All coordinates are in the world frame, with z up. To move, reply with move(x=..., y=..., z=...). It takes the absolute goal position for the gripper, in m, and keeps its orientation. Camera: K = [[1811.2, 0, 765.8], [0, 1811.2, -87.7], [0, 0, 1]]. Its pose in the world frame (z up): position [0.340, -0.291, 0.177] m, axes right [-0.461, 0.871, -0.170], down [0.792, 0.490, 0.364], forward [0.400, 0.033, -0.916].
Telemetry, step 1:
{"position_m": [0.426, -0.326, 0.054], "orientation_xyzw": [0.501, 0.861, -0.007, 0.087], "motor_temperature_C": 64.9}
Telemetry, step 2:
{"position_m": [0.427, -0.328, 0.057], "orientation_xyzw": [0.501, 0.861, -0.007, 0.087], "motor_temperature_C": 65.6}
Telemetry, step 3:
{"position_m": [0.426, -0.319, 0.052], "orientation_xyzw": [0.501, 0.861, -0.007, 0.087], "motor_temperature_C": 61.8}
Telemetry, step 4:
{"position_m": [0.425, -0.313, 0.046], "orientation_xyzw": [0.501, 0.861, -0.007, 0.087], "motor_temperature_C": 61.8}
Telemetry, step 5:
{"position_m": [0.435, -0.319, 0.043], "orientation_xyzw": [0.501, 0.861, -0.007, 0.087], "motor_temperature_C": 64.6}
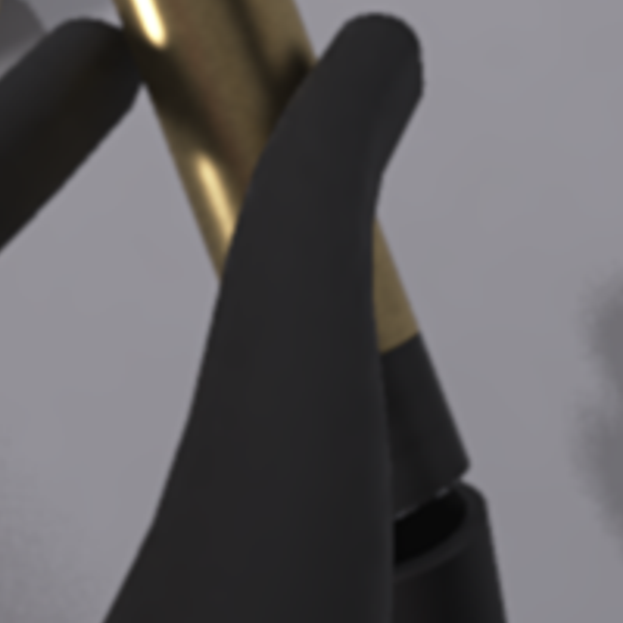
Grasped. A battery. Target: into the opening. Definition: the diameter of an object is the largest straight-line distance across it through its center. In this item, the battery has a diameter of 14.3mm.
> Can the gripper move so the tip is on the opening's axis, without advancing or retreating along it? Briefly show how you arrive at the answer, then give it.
Now at [0.435, -0.319, 0.043]
Move by [0.001, -0.001, 0.000]
x: 0.435 + 0.001 = 0.436
y: -0.319 - 0.001 = -0.320
z: 0.043 + 0.000 = 0.043
Final answer: move(x=0.436, y=-0.320, z=0.043)
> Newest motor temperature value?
64.6 C
